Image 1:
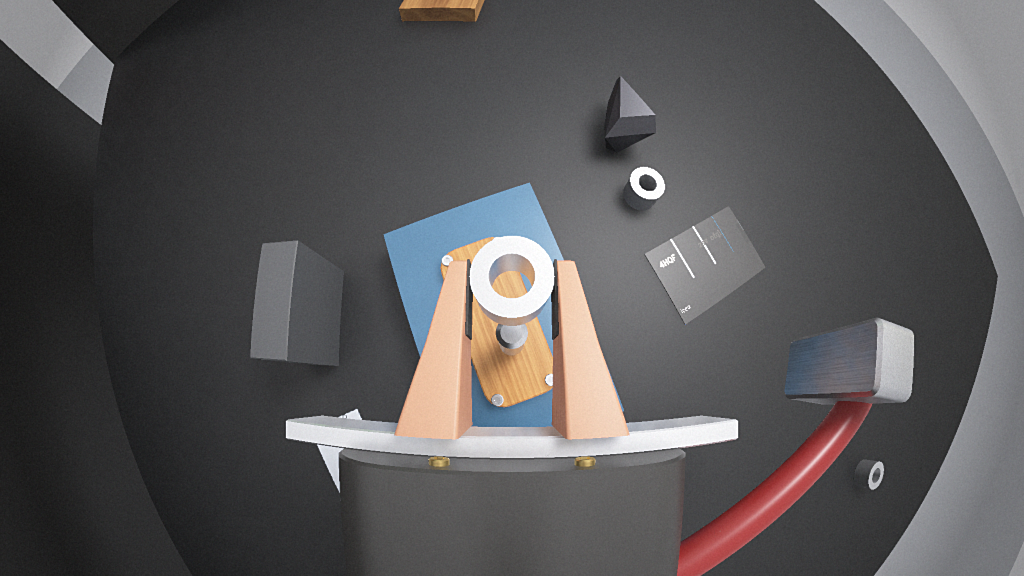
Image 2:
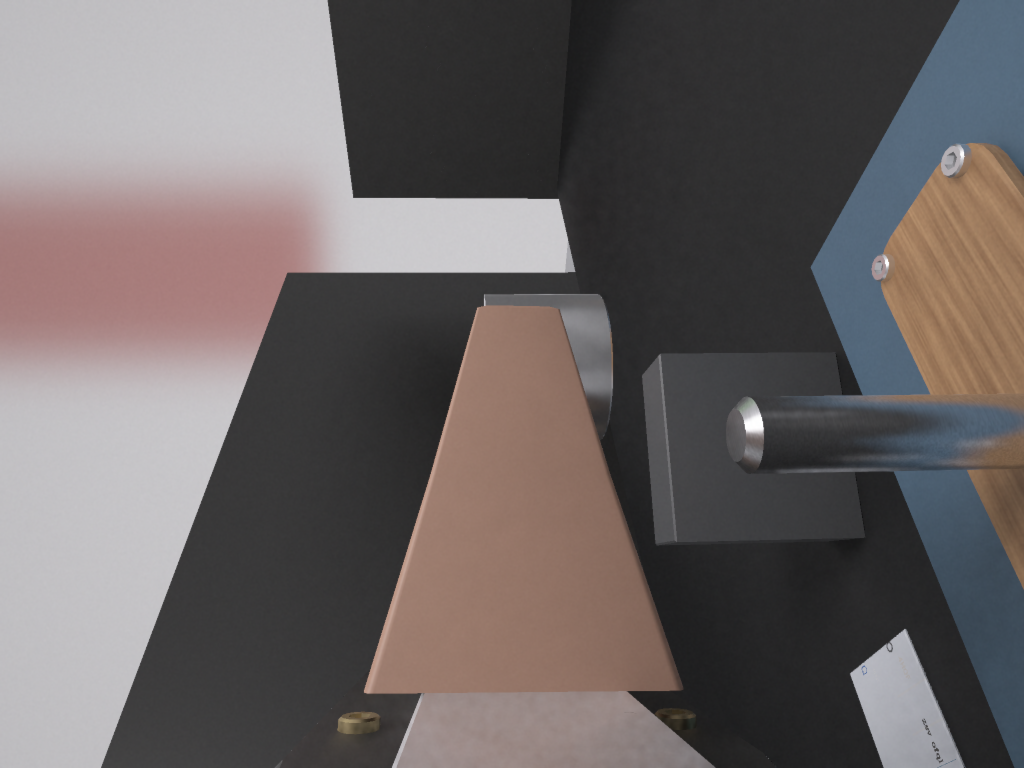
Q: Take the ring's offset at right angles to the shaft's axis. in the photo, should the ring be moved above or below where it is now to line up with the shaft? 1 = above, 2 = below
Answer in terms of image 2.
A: 2

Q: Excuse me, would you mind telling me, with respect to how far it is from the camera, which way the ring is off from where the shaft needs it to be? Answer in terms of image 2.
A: Too far from the camera
